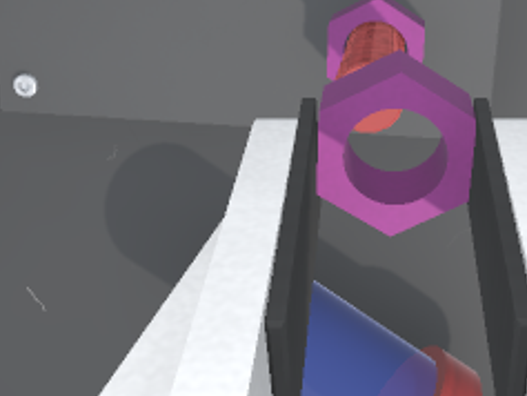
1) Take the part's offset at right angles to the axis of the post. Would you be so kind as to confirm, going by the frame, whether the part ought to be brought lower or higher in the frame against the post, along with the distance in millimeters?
Lower, 1.4 mm
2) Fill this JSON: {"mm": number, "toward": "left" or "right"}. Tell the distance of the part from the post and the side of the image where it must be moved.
{"mm": 4.0, "toward": "left"}
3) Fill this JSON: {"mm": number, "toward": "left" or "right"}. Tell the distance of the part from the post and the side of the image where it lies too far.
{"mm": 4.0, "toward": "right"}
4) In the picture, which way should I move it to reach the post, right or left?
left
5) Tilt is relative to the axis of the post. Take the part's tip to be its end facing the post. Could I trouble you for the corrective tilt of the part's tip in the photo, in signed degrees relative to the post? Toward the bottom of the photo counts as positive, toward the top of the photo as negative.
+5°
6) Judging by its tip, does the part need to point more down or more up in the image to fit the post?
down
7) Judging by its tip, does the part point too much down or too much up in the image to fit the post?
up
